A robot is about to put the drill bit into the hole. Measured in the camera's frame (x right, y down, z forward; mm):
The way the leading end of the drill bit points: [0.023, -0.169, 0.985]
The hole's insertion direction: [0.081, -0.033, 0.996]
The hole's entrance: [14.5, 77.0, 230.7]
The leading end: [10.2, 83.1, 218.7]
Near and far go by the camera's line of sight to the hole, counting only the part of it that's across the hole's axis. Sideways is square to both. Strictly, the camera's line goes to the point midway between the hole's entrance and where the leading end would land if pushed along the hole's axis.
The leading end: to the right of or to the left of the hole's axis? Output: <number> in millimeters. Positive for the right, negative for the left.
-2.9
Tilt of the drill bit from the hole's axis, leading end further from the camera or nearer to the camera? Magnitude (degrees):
nearer, 8 deg
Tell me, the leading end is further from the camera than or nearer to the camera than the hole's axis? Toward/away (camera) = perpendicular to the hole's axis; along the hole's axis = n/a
further
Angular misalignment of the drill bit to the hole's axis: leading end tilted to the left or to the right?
left
